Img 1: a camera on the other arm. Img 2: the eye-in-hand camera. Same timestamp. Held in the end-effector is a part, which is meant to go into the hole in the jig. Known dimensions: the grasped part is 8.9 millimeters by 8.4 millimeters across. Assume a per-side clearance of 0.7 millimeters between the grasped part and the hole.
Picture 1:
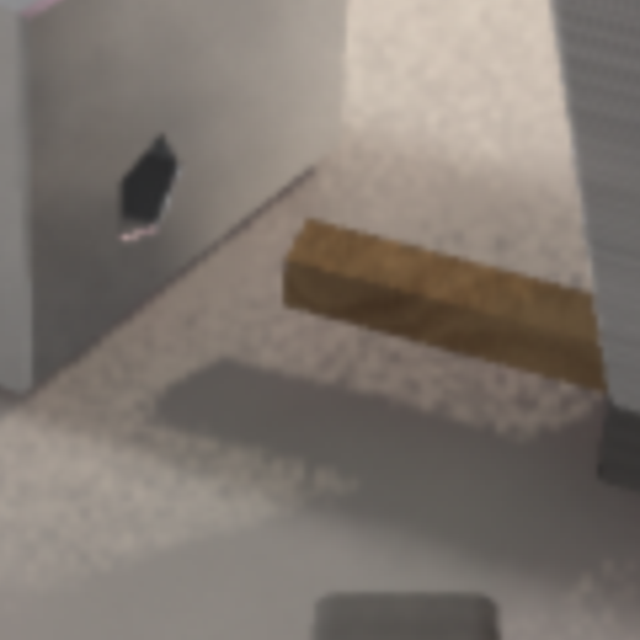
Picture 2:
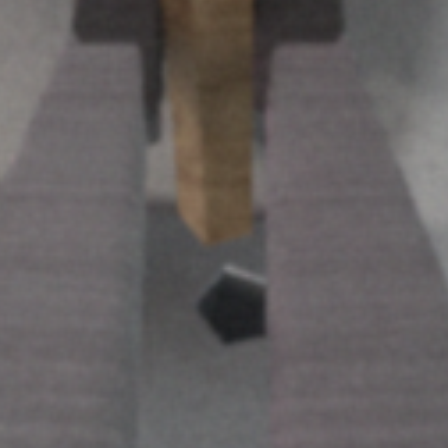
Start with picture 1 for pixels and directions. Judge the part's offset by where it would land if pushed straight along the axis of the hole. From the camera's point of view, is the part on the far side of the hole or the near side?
The far side
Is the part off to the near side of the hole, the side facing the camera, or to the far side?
far
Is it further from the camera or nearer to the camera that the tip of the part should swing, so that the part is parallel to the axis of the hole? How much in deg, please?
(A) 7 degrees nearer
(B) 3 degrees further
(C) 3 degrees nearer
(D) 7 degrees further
D
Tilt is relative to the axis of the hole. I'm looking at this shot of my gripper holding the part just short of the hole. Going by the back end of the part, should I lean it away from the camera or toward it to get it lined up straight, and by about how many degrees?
Toward the camera, 7°
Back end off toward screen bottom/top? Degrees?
Toward screen top, 5°
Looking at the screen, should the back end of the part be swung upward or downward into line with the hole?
downward
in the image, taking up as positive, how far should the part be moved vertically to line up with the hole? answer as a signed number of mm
+1.5 mm
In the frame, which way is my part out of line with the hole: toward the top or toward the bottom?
bottom
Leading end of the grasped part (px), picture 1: (299, 263)
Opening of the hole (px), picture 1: (149, 189)
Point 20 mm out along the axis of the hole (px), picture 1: (326, 256)
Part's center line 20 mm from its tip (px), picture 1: (492, 314)
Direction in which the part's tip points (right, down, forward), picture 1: [-0.95, -0.24, 0.19]
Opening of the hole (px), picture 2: (239, 306)
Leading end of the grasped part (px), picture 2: (219, 213)
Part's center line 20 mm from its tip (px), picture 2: (216, 124)
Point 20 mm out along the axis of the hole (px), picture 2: (266, 235)
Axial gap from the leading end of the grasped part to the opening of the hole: 14.4 mm
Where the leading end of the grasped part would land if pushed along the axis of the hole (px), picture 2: (203, 265)
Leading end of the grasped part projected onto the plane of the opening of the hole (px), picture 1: (175, 216)
